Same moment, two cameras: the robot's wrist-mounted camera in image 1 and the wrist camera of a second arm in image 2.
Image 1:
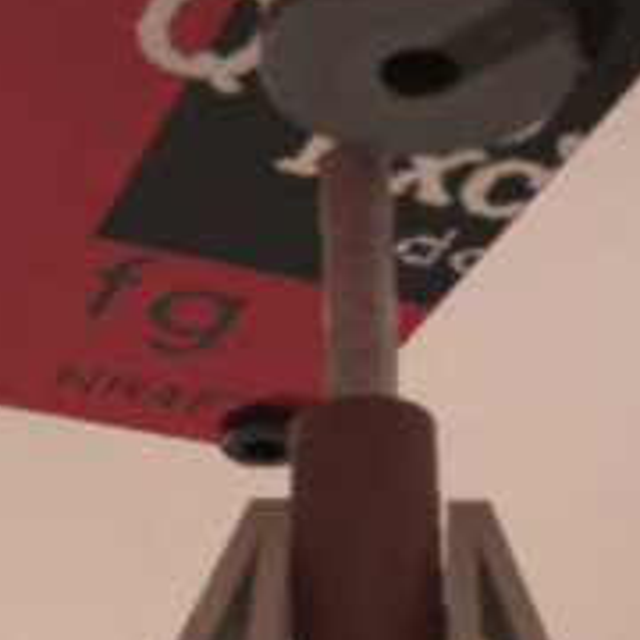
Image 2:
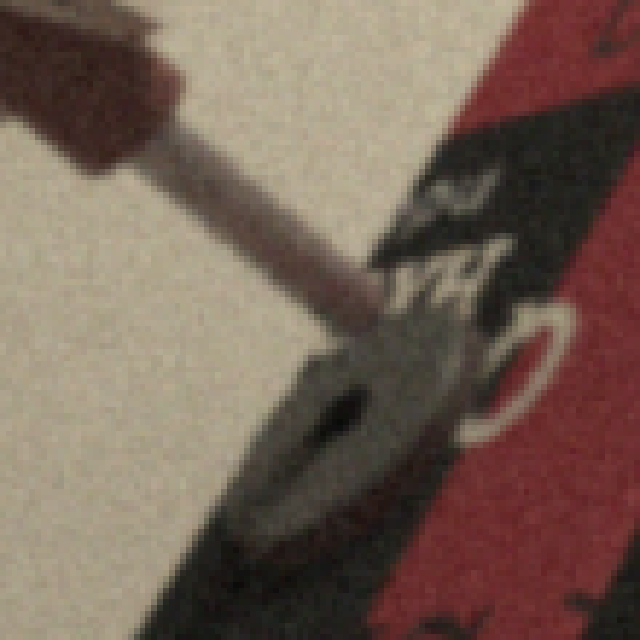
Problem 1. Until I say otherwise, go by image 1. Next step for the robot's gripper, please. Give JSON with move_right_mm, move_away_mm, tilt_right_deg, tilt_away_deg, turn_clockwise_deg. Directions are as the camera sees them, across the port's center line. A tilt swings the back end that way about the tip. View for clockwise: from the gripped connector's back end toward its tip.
{"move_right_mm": 3.7, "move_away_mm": -4.1, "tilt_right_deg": -1, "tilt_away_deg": 0, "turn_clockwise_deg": 0}

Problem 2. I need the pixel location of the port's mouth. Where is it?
(419, 71)

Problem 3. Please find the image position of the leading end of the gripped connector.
(355, 151)

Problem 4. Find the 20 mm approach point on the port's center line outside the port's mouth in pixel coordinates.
(424, 381)

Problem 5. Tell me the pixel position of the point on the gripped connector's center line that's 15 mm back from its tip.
(361, 379)

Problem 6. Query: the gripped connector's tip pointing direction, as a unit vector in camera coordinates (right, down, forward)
[-0.04, -0.84, 0.55]

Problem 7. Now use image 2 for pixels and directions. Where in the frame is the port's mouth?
(340, 418)

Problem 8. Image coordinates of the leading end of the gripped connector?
(367, 318)

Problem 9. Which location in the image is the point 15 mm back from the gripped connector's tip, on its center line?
(175, 158)

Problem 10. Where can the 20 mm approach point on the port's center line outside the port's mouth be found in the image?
(85, 203)

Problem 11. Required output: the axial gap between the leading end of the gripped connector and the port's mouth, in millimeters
3 mm

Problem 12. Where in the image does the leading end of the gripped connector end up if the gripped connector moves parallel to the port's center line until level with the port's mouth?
(399, 346)

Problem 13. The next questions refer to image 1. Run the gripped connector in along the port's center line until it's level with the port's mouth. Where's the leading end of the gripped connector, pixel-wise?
(355, 113)

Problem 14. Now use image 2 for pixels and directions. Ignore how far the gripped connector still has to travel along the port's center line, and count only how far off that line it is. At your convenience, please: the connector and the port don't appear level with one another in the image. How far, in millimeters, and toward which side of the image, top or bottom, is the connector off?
Toward the top, 5 mm

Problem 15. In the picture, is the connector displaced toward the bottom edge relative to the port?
No

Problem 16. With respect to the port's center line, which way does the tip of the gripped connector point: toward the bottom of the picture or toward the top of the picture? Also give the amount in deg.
Up, 1°

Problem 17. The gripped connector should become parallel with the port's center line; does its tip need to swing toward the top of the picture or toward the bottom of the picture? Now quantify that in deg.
Down, 1°
